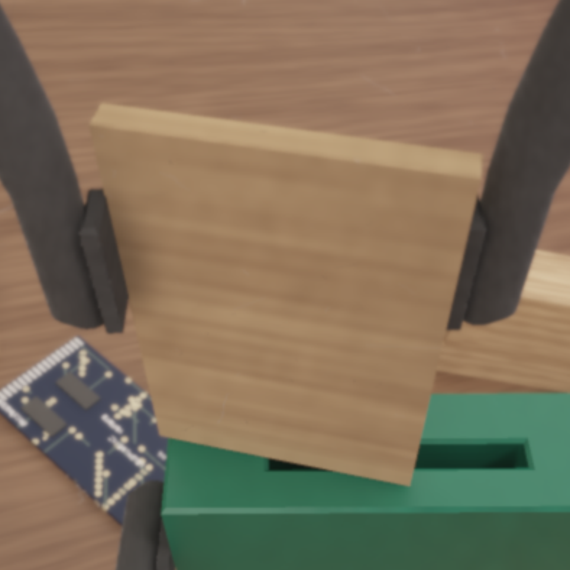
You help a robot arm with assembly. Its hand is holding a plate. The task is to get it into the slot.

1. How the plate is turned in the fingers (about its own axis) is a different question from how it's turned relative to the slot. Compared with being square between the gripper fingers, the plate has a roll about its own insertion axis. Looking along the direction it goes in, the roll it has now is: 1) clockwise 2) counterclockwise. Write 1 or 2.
1
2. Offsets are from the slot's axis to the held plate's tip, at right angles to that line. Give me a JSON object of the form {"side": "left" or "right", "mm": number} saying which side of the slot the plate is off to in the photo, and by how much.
{"side": "left", "mm": 14.4}
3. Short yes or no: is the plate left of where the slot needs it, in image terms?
Yes
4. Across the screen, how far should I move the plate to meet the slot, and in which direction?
14.4 mm to the right
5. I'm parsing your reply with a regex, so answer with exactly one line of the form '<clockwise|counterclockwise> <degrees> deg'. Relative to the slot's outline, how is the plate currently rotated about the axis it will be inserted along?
clockwise 13 deg
